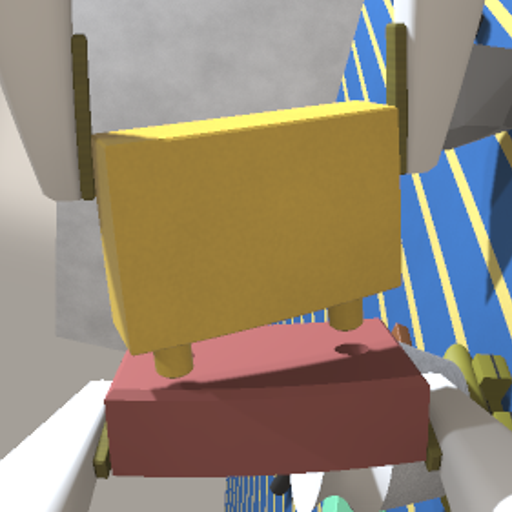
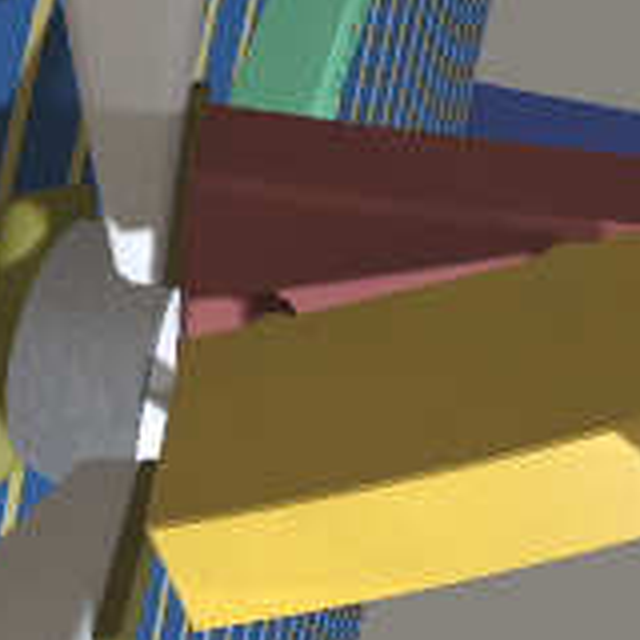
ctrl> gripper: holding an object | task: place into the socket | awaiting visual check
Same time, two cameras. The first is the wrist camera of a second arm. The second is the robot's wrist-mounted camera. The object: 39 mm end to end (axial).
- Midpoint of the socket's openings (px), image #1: (265, 354)
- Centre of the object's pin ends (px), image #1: (264, 348)
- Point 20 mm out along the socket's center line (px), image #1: (261, 248)
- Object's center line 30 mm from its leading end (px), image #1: (252, 178)
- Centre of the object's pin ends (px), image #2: (421, 301)
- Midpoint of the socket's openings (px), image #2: (410, 333)
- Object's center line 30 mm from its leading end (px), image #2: (437, 466)
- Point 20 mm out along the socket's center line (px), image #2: (406, 455)
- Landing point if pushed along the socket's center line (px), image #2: (422, 279)
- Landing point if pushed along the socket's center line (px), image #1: (265, 369)
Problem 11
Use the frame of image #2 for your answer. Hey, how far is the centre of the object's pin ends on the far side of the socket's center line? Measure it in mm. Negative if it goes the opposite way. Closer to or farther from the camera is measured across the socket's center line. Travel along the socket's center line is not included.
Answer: -7.6
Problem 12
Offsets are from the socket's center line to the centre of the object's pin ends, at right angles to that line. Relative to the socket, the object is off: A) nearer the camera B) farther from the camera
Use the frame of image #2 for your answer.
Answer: A
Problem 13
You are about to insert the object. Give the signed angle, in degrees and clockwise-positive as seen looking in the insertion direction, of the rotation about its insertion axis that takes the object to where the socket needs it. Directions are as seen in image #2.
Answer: +21.8°
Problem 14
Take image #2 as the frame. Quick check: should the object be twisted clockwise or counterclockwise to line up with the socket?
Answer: clockwise
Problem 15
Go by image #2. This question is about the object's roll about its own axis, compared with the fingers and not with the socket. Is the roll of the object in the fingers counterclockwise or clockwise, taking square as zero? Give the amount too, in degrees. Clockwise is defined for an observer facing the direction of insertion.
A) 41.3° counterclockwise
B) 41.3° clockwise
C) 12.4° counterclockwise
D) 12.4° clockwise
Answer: C
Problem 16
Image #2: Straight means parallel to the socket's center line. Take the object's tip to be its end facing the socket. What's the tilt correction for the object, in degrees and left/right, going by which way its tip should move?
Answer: 3.2° right
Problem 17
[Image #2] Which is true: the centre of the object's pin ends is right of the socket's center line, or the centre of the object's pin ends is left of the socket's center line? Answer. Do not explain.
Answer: Right
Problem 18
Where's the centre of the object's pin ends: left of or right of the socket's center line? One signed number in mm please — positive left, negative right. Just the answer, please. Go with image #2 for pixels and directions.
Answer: -1.1
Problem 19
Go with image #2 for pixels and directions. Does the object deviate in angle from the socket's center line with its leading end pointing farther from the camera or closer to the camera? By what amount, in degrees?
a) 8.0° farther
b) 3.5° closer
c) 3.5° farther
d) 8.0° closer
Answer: a
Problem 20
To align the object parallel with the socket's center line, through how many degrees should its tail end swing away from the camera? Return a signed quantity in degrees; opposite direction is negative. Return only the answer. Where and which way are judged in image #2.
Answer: 8.0
